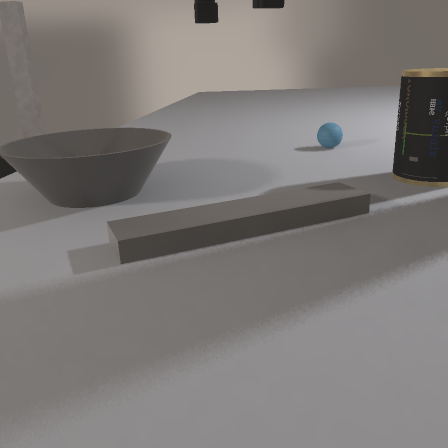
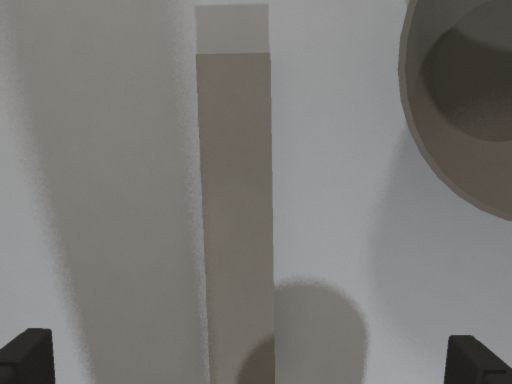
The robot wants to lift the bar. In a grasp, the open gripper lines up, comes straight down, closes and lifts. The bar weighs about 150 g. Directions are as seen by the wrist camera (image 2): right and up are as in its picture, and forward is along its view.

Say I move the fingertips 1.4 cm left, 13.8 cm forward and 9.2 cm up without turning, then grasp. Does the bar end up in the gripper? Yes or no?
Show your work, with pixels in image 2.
Open fingertips: (146, 116) and (315, 119)
Their height above the table: 0.5 cm
Way in: clear.
The fingers overlap it by 1.2 cm from their tips.
Width at the pads: 4.3 cm
Once gripped, the pads press on it head-on.
Weight: about 150 g
Center of mass: (238, 228), 7.0 cm horizontally from the middle of where it's gripped
The pads can hold that.
Answer: Yes
